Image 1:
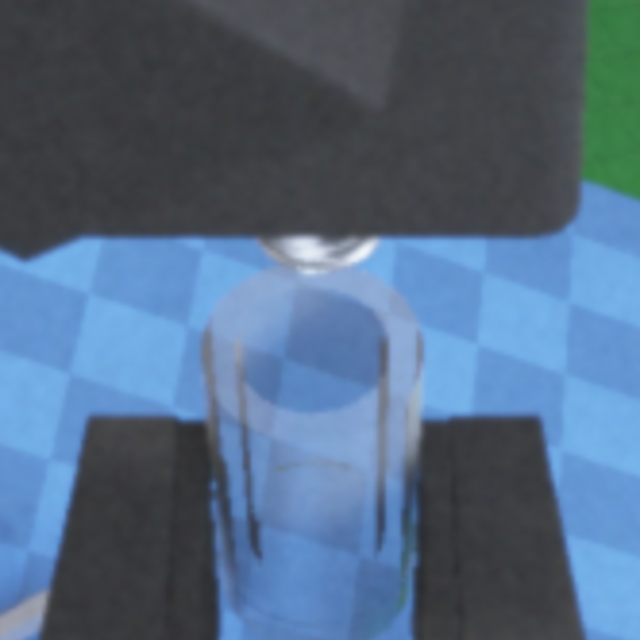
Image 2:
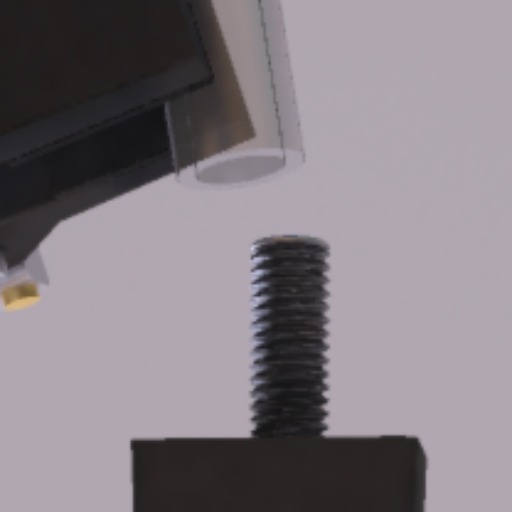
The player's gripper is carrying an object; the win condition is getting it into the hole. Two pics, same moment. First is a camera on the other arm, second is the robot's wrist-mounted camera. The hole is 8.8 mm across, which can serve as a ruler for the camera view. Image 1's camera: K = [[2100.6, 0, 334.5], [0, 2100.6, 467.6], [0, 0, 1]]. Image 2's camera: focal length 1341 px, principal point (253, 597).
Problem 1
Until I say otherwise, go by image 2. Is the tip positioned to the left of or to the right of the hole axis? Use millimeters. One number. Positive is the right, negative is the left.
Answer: 4
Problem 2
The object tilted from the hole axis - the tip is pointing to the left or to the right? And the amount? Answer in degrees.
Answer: Right, 9°
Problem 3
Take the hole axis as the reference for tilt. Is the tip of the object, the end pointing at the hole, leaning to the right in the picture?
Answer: Yes
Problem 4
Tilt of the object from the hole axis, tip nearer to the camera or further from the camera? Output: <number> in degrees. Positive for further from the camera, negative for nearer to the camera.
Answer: 1
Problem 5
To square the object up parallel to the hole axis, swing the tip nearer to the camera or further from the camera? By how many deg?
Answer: Nearer, 1°
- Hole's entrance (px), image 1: (312, 349)
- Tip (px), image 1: (319, 212)
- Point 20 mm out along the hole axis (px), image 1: (306, 107)
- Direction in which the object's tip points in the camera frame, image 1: [0.05, 0.40, 0.92]
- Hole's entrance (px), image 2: (241, 170)
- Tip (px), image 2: (290, 244)
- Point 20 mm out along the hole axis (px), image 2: (274, 376)
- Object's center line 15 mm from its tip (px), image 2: (289, 400)
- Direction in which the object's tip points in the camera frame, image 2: [0.00, -1.00, -0.02]
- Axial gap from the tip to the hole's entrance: 8 mm
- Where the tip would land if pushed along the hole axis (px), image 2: (277, 163)
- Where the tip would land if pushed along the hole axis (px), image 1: (321, 299)
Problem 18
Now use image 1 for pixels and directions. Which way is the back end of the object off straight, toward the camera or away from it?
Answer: Toward the camera, by 9°.
